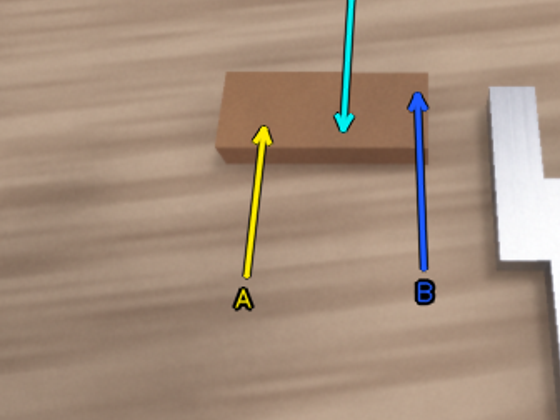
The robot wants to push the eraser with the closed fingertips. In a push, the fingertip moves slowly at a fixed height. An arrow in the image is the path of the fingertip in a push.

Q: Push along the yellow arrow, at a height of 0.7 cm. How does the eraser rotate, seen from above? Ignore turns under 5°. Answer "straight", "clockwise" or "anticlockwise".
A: clockwise
